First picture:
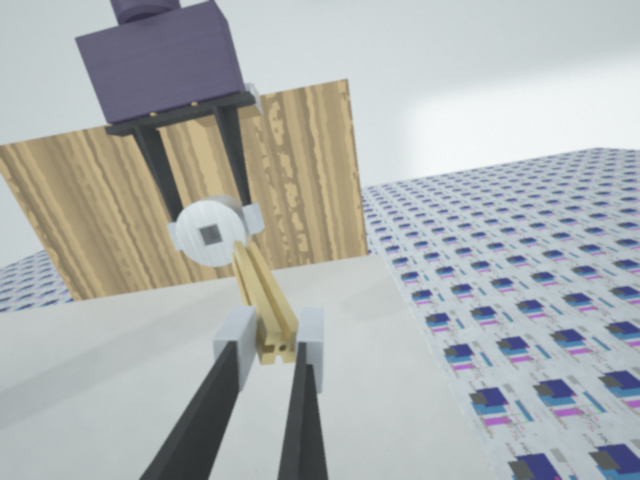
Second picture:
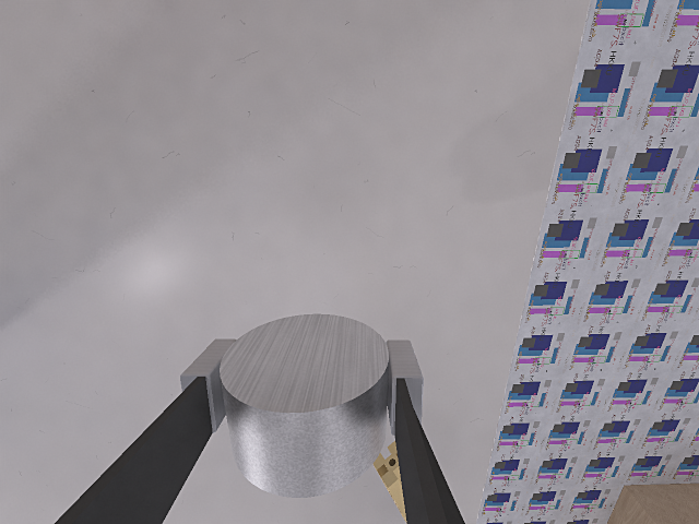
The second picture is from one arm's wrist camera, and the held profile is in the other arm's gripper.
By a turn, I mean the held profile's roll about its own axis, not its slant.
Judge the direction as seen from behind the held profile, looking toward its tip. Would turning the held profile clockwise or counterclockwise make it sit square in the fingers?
Counterclockwise
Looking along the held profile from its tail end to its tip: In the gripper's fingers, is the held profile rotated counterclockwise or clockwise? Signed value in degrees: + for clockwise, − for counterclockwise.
+14
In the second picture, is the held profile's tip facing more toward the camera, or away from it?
Toward
